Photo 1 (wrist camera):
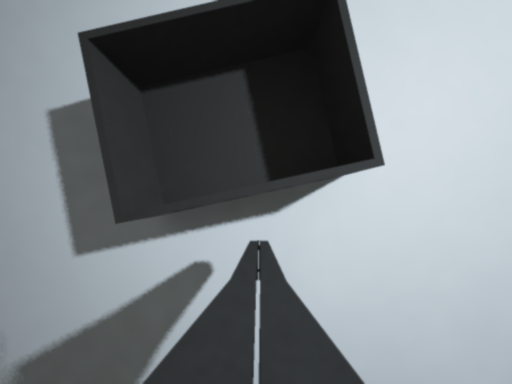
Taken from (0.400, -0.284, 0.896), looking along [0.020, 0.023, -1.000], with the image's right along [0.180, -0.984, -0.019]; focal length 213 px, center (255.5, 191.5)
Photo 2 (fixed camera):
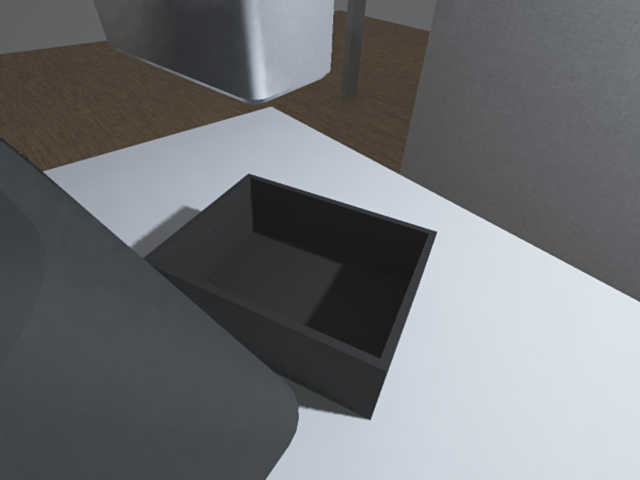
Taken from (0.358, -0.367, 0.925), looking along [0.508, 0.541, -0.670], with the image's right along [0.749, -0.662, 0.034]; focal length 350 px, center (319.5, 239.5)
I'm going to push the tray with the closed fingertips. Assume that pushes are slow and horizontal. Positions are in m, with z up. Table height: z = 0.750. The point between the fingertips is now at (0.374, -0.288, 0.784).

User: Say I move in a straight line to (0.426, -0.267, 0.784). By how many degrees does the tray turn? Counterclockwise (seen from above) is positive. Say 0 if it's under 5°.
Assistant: 0

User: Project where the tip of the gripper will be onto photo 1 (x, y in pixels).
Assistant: (238, 142)

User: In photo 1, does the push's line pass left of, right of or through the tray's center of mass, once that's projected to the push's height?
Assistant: Through it

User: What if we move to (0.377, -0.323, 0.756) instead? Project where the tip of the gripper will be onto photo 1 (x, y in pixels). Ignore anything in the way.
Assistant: (313, 242)
